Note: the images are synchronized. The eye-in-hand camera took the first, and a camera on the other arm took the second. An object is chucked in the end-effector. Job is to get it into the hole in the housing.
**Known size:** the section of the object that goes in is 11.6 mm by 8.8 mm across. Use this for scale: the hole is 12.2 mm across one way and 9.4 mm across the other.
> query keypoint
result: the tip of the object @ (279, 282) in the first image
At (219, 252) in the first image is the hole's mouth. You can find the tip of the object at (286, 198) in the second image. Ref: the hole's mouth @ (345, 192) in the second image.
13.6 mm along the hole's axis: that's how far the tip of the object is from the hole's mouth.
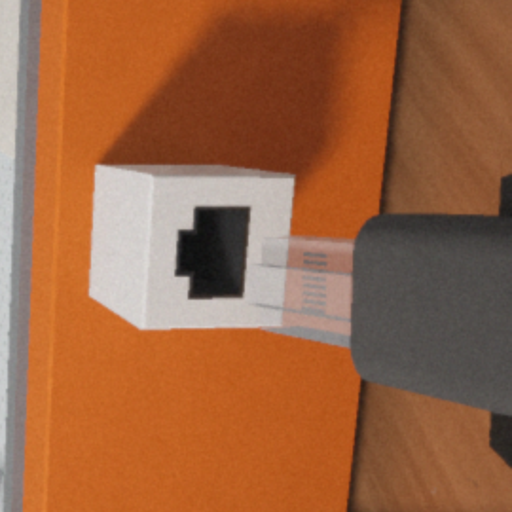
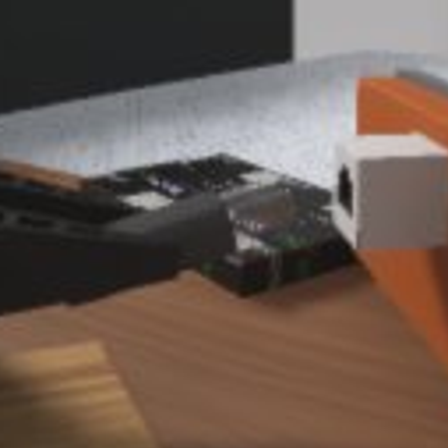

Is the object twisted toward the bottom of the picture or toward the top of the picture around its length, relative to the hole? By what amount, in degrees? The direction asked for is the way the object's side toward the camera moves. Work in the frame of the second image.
0°
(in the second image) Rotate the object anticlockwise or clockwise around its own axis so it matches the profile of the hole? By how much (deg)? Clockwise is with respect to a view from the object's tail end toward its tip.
0°
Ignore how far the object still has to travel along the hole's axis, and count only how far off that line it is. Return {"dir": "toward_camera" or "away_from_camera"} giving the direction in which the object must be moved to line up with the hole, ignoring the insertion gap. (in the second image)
{"dir": "toward_camera"}
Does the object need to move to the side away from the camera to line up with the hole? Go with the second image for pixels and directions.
No
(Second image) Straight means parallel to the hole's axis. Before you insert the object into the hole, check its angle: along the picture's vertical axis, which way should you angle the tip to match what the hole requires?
Down
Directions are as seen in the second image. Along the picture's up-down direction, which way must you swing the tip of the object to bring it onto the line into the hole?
Downward
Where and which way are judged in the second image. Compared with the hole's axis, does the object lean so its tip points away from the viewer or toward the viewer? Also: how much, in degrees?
1° away
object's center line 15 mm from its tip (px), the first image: (388, 296)
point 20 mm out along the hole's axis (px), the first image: (303, 281)
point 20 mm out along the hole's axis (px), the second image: (260, 197)
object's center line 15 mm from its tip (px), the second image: (226, 219)
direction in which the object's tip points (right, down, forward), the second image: [0.90, -0.30, 0.30]
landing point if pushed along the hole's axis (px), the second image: (343, 195)
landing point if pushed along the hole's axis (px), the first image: (225, 262)
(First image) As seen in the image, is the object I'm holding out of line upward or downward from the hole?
downward
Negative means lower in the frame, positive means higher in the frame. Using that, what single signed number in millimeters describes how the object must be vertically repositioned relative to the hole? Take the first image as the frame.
+1.0 mm
